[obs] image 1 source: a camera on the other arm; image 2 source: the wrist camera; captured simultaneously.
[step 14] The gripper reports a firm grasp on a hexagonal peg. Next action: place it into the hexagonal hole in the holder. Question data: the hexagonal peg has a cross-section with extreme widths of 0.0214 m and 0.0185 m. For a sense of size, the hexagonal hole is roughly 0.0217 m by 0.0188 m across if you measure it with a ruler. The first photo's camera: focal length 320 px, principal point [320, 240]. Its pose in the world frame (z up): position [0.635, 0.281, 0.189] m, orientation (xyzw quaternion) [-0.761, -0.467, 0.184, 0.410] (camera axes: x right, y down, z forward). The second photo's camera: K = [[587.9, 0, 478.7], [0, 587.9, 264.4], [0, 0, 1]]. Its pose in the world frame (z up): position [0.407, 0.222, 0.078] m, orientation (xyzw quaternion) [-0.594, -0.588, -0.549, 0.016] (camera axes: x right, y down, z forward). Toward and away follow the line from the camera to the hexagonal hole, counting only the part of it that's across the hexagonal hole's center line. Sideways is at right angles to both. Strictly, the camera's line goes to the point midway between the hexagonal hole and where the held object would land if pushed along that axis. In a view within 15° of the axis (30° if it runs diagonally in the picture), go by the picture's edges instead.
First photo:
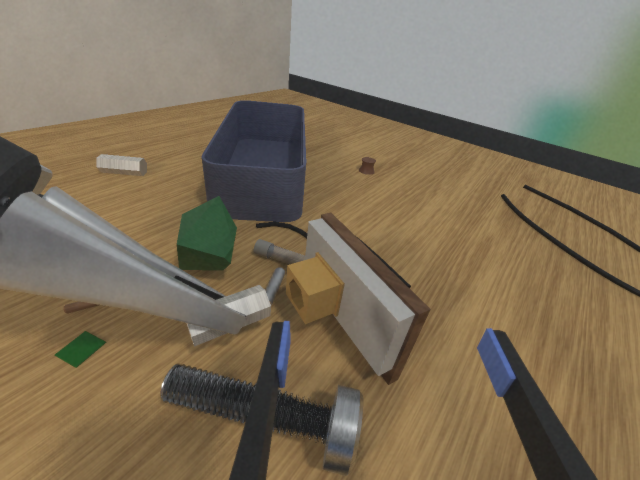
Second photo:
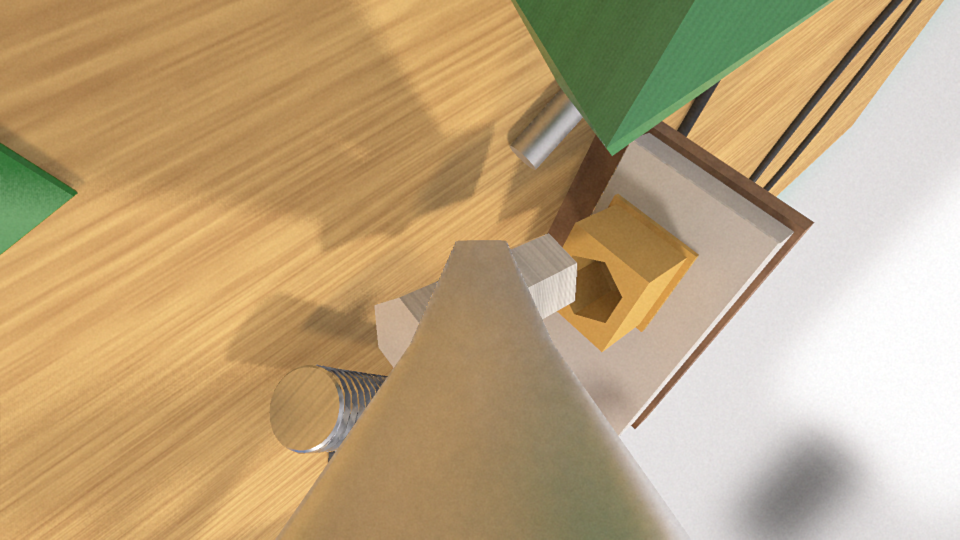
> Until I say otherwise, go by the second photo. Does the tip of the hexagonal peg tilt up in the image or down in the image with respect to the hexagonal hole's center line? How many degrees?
1 degree down
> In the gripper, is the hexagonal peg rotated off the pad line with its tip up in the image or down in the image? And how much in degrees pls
0 degrees
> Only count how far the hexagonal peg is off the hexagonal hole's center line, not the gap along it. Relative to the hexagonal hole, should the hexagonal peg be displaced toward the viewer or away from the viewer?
Away from the viewer
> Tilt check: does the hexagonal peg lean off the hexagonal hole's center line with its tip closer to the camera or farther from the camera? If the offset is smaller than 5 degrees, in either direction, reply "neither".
neither
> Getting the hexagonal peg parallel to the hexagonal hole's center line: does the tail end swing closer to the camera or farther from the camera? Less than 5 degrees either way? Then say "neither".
neither
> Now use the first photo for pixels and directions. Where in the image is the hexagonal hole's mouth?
[296, 294]
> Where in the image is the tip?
[264, 300]
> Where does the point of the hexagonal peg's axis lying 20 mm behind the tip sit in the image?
[235, 311]
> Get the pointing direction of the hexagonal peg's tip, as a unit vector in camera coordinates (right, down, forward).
[0.85, -0.26, 0.45]
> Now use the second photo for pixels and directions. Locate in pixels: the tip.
[547, 271]
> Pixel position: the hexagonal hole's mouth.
[588, 289]
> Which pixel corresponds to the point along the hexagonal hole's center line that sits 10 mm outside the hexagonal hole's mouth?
[568, 301]
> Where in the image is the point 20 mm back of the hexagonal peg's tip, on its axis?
[494, 297]
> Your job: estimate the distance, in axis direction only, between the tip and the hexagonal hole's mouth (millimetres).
17.7
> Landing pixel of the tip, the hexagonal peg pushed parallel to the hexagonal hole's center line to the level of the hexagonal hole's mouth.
[585, 251]
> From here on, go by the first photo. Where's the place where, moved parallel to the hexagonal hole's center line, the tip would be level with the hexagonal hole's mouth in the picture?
[289, 292]
